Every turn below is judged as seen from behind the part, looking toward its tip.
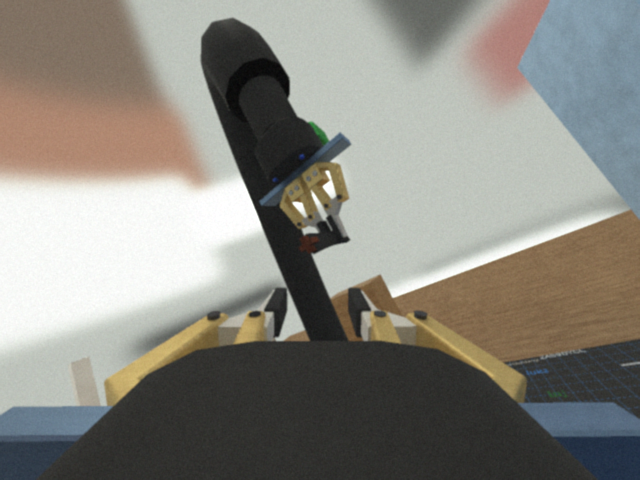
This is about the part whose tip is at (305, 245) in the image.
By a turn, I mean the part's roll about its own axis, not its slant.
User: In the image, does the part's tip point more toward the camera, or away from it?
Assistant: toward

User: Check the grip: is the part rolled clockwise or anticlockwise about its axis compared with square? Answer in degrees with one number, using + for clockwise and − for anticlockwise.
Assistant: 7
